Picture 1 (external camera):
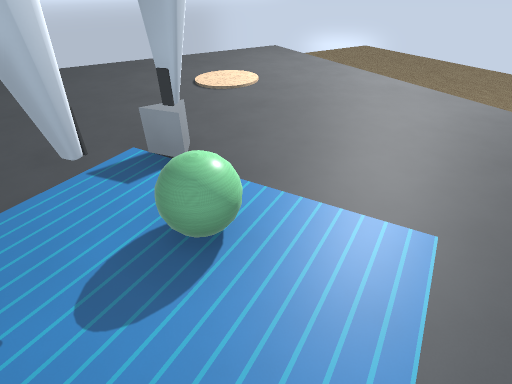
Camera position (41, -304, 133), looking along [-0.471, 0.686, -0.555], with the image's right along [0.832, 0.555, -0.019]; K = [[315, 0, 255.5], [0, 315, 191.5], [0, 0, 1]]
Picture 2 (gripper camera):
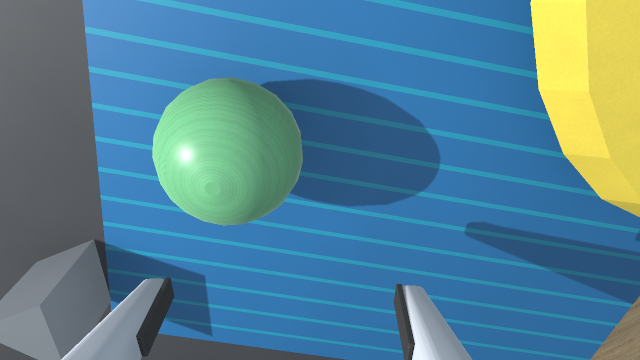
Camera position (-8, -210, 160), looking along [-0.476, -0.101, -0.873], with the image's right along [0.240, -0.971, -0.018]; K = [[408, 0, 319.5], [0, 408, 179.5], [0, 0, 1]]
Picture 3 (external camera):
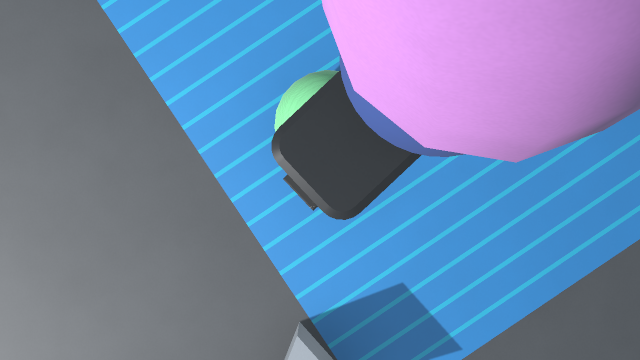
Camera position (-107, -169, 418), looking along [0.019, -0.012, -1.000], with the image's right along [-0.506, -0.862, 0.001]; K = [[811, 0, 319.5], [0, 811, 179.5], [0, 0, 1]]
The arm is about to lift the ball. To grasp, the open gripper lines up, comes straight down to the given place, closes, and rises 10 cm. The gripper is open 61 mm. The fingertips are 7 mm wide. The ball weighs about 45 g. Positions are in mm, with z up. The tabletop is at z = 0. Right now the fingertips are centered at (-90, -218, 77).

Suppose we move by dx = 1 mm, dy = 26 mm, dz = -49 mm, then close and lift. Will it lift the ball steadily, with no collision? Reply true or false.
true
